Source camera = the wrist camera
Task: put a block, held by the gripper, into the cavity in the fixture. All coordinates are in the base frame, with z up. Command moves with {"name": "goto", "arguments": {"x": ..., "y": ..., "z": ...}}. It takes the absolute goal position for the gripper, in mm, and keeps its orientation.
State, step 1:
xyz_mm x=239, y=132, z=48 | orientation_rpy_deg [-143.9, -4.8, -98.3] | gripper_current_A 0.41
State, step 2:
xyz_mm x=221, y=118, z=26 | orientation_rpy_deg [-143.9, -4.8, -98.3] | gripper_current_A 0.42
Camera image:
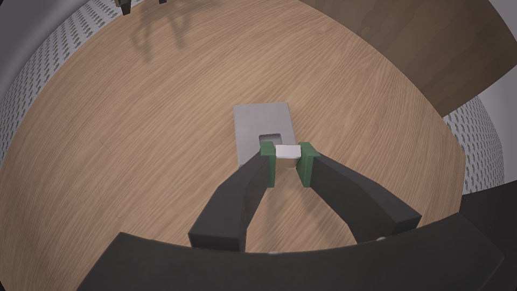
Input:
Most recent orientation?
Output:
[-143.9, -4.8, -98.3]
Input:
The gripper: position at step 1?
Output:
x=239, y=132, z=48
